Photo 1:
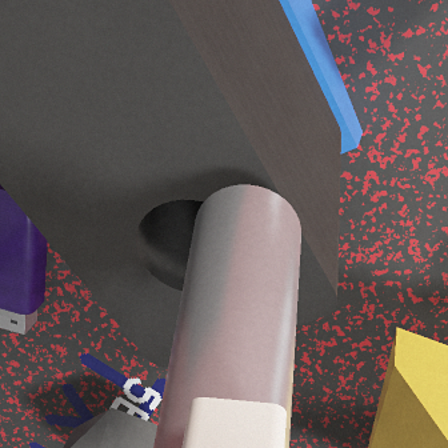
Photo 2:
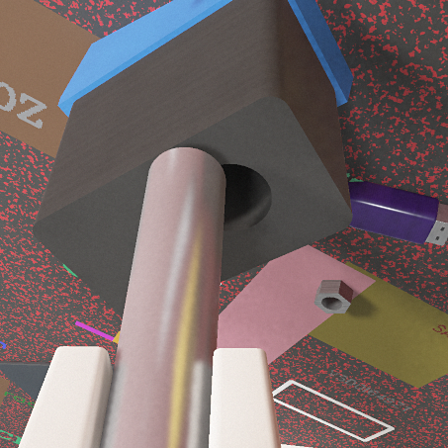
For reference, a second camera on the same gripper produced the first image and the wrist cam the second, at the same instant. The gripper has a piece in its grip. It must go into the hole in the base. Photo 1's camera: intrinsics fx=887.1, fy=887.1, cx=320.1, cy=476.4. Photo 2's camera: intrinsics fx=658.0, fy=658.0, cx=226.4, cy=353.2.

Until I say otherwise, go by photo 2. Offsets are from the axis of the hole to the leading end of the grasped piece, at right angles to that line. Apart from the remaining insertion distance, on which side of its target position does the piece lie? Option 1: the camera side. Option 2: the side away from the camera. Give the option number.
1
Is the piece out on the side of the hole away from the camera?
No
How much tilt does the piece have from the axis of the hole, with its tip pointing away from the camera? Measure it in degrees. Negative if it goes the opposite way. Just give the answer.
0
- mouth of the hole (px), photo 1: [193, 248]
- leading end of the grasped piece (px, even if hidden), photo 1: [249, 225]
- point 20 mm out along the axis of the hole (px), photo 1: [176, 337]
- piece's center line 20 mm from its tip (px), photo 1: [238, 317]
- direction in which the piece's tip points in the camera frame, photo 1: [0.02, -0.78, 0.63]
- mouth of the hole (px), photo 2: [230, 199]
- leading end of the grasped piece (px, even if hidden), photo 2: [187, 176]
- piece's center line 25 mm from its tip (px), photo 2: [177, 264]
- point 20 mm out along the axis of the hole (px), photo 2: [228, 265]
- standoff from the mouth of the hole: 4.1 mm
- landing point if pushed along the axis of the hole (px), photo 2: [189, 164]
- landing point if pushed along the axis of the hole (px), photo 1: [251, 208]
